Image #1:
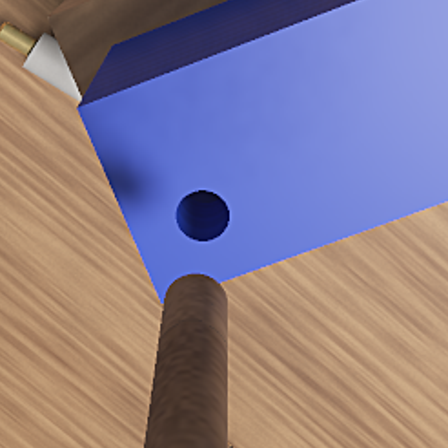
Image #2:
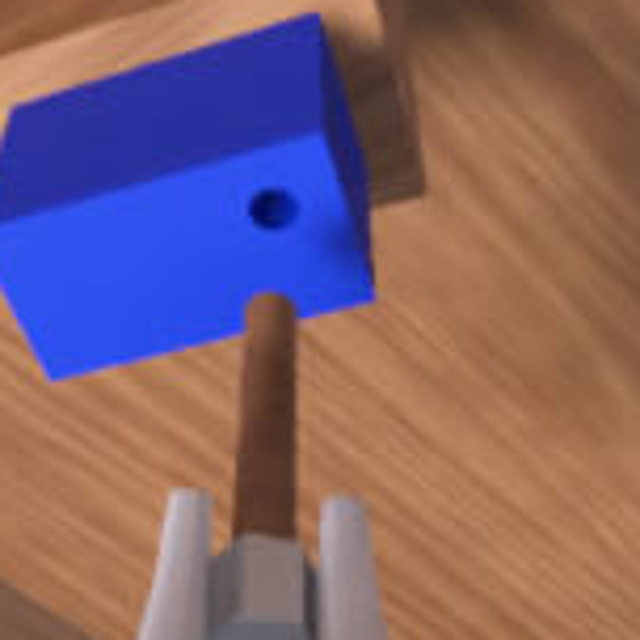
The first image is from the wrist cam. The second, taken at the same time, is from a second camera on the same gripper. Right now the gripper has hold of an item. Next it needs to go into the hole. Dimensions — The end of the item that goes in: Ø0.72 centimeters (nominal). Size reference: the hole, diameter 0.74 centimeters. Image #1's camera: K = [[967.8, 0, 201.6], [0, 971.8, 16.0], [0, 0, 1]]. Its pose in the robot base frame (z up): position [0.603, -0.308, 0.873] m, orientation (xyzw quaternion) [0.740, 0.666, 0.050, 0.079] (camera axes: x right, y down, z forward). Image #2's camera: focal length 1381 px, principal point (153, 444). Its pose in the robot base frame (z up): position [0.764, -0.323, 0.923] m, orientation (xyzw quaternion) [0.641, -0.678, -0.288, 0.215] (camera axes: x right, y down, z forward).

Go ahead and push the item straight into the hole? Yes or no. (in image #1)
Yes. It's lined up and straight, so guide it straight in.
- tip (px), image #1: (195, 303)
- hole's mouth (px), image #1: (202, 216)
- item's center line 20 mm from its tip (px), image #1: (188, 408)
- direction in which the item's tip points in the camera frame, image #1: [0.03, -0.19, 0.98]
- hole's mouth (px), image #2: (273, 209)
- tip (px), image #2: (271, 313)
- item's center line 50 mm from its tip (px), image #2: (262, 592)
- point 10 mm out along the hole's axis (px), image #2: (272, 248)
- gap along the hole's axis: 25 mm
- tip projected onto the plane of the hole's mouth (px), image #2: (273, 210)
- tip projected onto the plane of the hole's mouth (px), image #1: (202, 215)
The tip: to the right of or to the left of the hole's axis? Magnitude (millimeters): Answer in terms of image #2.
0 mm
